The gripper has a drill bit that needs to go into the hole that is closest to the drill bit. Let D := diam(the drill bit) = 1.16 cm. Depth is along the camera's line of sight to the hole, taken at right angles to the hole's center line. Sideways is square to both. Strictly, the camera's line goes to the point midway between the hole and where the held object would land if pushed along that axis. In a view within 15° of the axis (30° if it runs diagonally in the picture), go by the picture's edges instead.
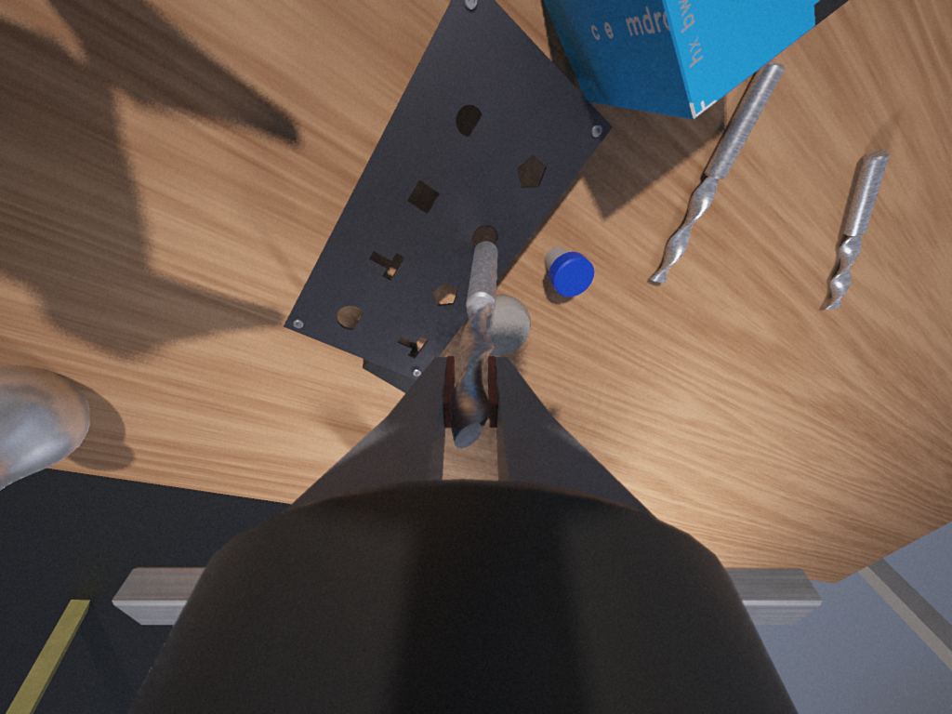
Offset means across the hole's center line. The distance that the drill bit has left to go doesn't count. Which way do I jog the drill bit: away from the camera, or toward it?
toward

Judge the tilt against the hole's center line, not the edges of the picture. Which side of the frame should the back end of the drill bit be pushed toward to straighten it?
Right

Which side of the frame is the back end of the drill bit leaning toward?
Left
